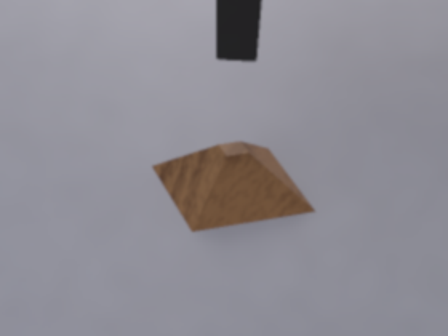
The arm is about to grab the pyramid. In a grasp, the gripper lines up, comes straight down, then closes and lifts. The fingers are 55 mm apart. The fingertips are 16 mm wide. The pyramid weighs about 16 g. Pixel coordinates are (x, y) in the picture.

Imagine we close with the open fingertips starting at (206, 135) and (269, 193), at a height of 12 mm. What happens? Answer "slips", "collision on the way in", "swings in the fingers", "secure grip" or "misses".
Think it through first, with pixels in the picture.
Way in: clear.
The fingers overlap it by 8 mm from their tips.
They meet a corner or a slope.
That's too steep for friction to hold.
Answer: slips
